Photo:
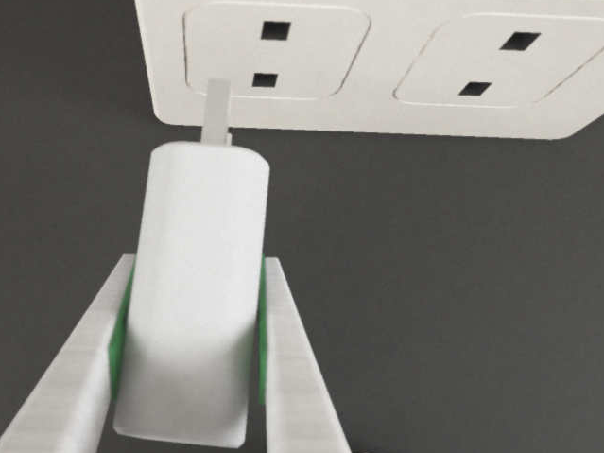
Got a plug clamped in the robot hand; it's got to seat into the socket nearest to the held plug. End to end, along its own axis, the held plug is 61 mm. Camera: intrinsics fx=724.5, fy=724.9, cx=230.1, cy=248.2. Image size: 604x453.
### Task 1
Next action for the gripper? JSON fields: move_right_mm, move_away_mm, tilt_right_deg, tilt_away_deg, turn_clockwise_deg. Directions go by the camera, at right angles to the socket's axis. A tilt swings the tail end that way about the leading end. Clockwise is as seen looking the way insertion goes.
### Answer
{"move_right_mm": 9.1, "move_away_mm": -0.3, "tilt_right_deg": 4, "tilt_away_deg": 6, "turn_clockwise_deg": 3}
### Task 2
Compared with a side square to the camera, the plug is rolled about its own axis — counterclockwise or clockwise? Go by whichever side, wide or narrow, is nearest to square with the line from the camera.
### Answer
counterclockwise
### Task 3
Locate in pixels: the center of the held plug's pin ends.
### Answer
(221, 114)
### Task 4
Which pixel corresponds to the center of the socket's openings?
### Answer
(269, 57)
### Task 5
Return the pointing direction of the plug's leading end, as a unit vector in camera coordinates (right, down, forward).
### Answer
[0.10, -0.96, 0.27]
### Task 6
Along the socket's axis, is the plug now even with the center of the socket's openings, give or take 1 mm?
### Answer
no
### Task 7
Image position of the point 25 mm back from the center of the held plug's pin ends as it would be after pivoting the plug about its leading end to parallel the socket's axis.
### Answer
(217, 241)
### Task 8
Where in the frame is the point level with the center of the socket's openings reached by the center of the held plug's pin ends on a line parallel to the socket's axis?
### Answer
(223, 57)
